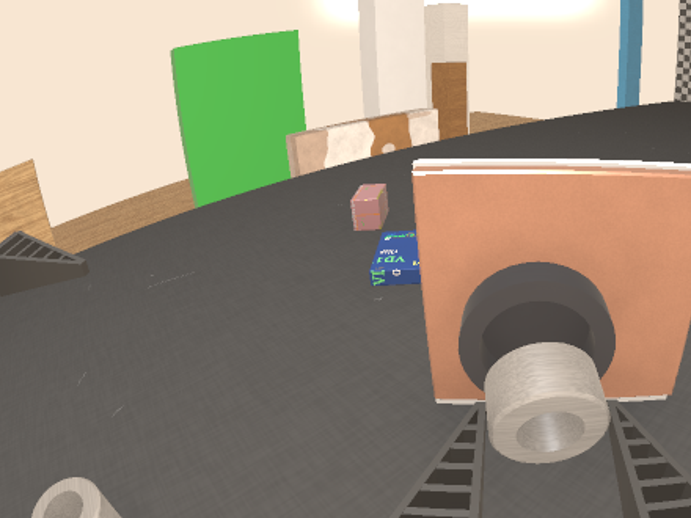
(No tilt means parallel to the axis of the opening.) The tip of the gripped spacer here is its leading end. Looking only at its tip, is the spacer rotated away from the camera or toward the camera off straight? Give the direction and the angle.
Toward the camera, 8°

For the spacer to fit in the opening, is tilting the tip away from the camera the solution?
Yes

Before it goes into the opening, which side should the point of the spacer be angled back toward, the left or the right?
It should be angled back toward the right.

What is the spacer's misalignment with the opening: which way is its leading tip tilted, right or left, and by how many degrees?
Left, 5 degrees

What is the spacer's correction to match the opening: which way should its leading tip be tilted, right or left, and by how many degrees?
Right, 5 degrees

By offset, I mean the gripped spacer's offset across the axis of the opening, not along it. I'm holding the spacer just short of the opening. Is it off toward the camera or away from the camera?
It's off away from the camera.

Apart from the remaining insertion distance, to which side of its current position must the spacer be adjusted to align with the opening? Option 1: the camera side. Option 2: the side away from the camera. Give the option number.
1

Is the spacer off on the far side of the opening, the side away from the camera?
Yes
